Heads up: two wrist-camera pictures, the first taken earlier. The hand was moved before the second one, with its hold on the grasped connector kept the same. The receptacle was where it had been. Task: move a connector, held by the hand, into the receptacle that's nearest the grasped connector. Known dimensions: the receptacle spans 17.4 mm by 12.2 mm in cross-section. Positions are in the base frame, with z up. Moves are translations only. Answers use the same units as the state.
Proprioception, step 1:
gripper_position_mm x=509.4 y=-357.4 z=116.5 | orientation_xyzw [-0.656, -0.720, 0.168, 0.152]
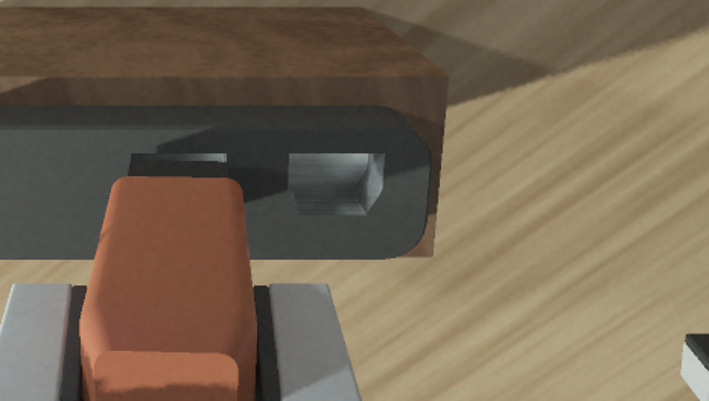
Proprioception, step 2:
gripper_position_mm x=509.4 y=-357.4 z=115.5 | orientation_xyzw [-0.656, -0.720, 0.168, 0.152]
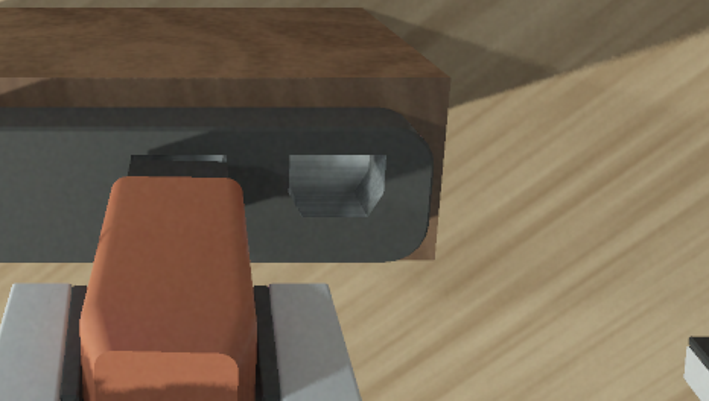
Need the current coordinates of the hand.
x=509.4 y=-357.4 z=115.5
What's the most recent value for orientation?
[-0.656, -0.720, 0.168, 0.152]
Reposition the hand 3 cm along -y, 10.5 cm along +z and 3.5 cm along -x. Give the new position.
x=474.4 y=-387.4 z=220.5
